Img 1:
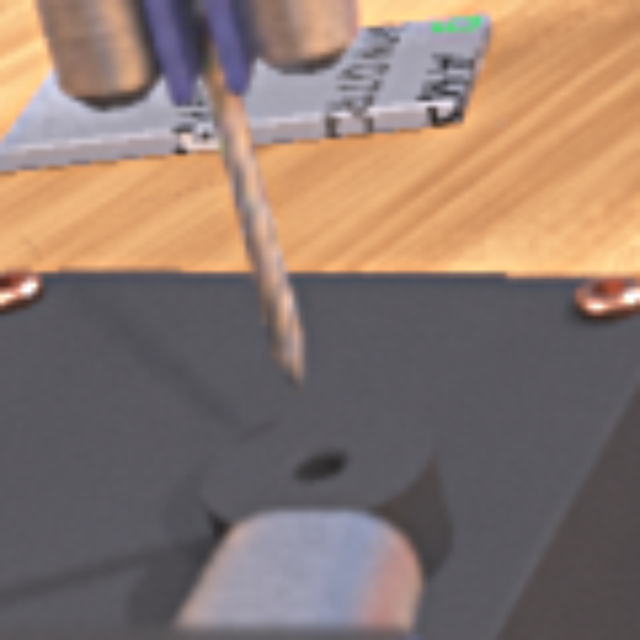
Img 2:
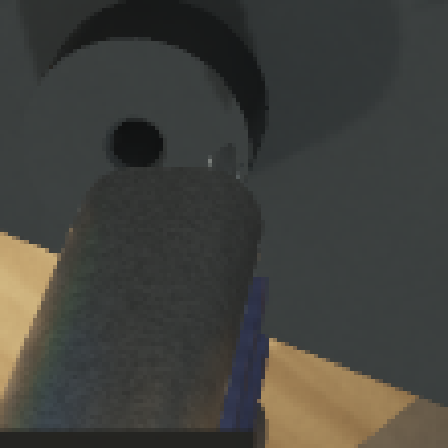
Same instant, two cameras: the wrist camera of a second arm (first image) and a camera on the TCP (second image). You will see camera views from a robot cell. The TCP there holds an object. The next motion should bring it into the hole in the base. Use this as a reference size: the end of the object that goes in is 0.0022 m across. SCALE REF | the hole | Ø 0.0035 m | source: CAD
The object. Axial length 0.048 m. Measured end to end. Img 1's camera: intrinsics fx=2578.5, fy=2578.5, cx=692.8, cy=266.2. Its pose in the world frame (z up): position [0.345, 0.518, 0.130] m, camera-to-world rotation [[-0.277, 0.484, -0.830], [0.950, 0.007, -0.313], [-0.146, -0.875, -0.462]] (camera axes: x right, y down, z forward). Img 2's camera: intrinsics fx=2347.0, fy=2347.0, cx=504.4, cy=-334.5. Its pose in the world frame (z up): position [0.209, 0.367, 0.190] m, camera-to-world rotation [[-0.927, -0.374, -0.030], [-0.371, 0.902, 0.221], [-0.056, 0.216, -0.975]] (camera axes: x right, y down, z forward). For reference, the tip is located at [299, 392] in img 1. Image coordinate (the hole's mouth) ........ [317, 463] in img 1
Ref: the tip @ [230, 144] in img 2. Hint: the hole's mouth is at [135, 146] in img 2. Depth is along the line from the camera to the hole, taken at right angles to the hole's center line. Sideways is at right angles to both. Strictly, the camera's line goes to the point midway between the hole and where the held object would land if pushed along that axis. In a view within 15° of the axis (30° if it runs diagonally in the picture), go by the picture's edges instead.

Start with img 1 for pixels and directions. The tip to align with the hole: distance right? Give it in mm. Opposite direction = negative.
0.0
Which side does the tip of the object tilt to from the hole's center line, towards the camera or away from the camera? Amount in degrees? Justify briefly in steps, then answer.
If it were straight, the object would be seen about 62° from end-on
It's seen about 65° from end-on
Its tail end leans 65 - 62 = 3° away from the camera, so its tip points towards the camera
Answer: Towards, 3°
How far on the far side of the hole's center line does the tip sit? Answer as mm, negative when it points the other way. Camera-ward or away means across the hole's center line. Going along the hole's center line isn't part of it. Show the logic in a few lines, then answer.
Img 1: tip at [299, 392], hole at [317, 463]
Img 2: tip at [230, 144], hole at [135, 146]
Let g be the gap along the axis, d the offset away from img 1's camera, and s the offset to the right in img 1
s ≈ 0.0 mm
In img 1 it looks 5.0 mm out along the axis: 0.87 g + 0.5 d = 5.0
In img 2 it looks 5.6 mm across the axis (right is positive): 0.81 d + 0.58 s = 5.6
Solving: g = 1.8 mm, d = 6.9 mm
Answer: 6.9
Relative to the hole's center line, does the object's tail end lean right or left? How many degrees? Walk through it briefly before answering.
Tip at [299, 392]
20 mm back along its center line: [231, 124]
If it were straight, that would be at [232, 130]
The difference has a component of 0.0 px left
At about 15.54 px/mm, that's 0.0 / 15.54 = 0.0 mm
Its tail end leans asin(0.0 / 20) = 0° that way
Answer: 0°
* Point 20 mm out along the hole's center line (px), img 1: [249, 197]
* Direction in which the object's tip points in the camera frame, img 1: [0.16, 0.90, 0.41]
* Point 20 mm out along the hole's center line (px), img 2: [65, 286]
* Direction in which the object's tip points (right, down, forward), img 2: [0.00, -0.21, 0.98]
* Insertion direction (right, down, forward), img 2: [0.06, -0.22, 0.97]
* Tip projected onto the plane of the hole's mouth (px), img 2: [235, 133]
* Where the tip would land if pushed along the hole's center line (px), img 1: [305, 415]
